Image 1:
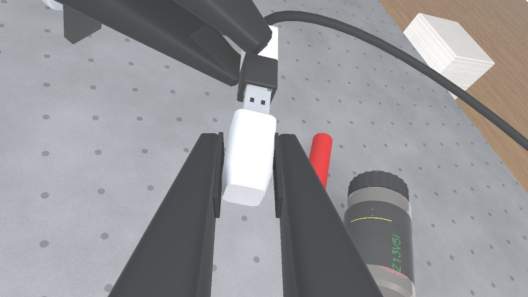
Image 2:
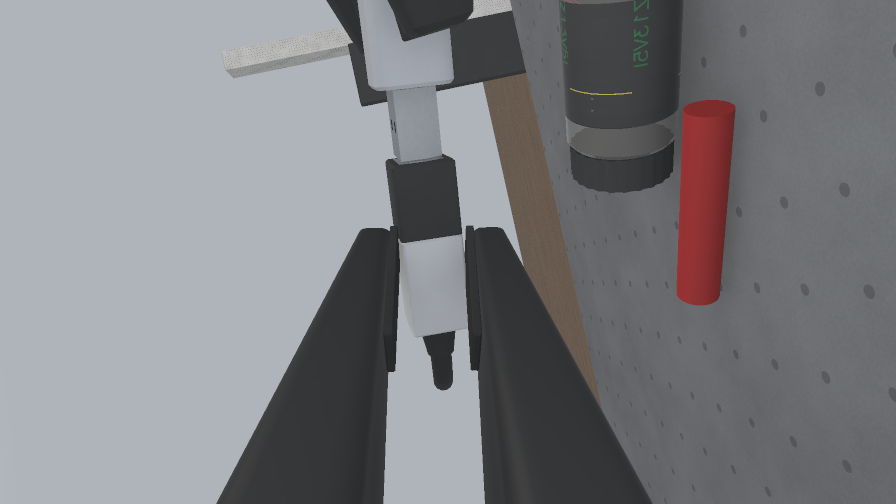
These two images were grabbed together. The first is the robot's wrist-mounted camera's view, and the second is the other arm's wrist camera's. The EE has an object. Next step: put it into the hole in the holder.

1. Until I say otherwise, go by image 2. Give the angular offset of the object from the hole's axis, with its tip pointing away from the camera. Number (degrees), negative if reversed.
+3
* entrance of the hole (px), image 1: [256, 94]
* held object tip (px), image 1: [256, 95]
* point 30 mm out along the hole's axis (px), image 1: [252, 173]
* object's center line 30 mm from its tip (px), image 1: [246, 173]
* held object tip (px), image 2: [418, 156]
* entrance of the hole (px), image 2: [418, 159]
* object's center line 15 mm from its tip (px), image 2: [408, 66]
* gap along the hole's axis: 0.4 mm
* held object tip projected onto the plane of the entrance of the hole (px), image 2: [418, 159]
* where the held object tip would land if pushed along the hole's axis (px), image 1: [256, 94]
